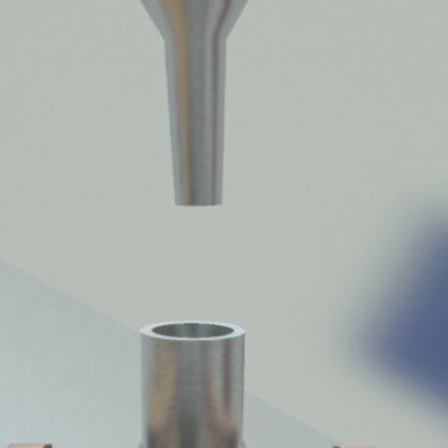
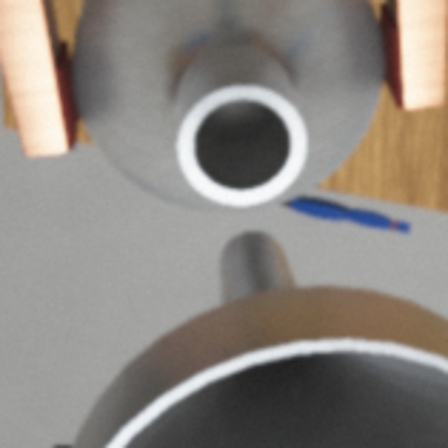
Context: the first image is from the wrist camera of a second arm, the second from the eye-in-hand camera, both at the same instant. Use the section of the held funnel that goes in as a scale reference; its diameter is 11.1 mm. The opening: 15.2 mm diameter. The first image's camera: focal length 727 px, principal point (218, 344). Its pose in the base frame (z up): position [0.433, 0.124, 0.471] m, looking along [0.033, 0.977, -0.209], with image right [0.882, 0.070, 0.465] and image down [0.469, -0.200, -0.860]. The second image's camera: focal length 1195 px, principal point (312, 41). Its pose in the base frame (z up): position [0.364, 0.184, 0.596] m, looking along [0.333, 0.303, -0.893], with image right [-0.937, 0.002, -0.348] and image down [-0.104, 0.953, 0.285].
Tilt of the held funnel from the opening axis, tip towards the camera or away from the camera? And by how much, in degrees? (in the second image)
Away, 3.8°
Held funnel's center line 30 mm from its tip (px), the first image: (195, 30)
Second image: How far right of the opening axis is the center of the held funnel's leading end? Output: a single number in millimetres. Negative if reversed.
-1.1
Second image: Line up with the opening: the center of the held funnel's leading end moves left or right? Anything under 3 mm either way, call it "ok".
ok
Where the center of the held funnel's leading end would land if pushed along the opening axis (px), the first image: (197, 323)
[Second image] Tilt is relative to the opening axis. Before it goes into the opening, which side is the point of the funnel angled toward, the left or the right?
It's angled toward the left.
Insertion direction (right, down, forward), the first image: [-0.01, 0.98, 0.20]
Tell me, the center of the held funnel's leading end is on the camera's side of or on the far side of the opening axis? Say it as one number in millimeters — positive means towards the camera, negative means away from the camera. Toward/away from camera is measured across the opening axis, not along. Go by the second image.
-7.4
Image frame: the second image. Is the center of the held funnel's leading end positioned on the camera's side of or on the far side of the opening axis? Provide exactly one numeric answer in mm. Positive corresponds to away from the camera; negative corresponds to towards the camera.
7.4
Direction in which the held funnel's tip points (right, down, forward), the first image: [0.01, 0.96, 0.27]
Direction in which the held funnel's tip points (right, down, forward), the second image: [-0.14, -0.23, 0.96]
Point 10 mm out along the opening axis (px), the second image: (246, 172)
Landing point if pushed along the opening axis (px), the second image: (242, 191)
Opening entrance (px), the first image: (192, 330)
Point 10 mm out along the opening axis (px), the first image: (193, 275)
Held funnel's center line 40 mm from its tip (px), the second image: (287, 421)
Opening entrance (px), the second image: (242, 146)
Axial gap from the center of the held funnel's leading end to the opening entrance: 22.5 mm
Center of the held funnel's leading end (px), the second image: (252, 261)
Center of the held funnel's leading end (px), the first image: (198, 204)
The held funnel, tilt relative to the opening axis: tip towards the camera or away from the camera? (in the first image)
Away
